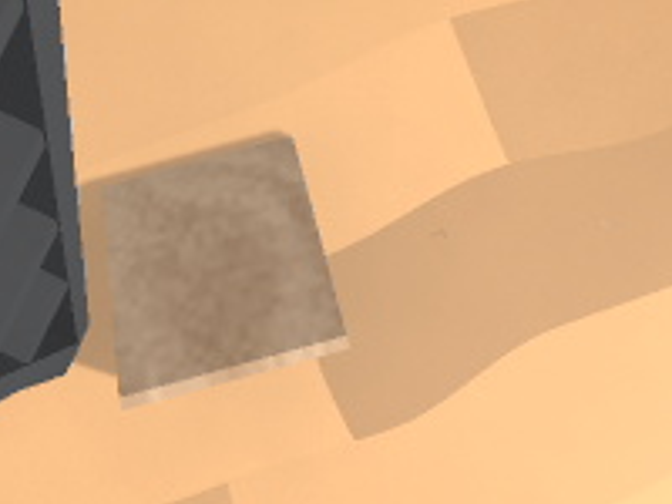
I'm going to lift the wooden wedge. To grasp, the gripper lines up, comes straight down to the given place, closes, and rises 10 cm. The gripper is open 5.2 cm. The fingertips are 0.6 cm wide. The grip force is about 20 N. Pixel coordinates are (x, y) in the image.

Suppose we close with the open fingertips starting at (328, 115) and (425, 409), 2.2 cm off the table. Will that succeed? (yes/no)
no
